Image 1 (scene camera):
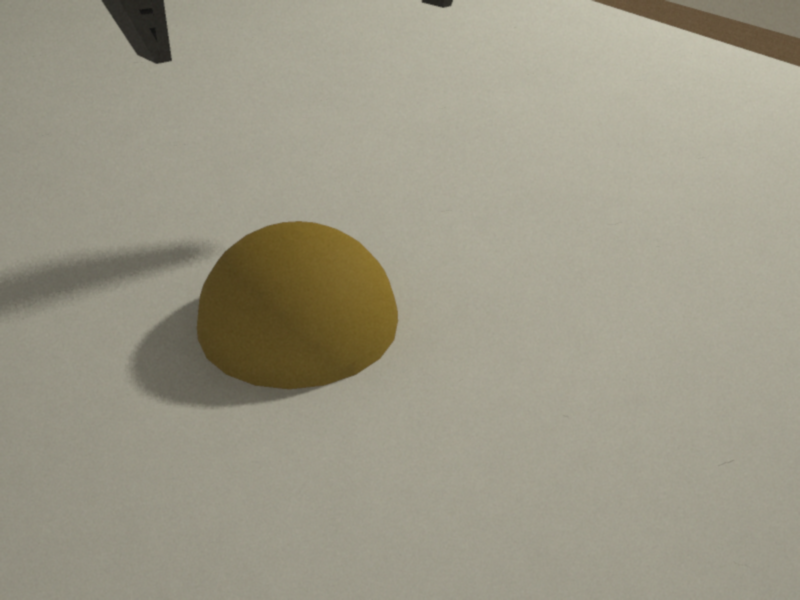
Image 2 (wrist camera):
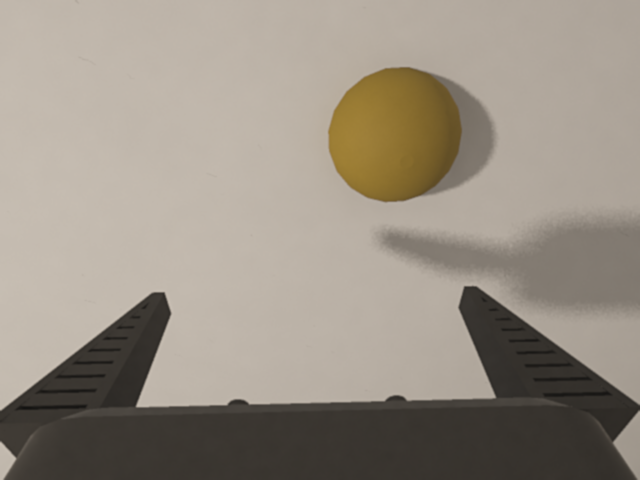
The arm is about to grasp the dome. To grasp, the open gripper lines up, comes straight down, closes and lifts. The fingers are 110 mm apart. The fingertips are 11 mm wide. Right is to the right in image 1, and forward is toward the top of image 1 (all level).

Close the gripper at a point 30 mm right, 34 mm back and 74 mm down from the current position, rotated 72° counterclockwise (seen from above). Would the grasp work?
No.
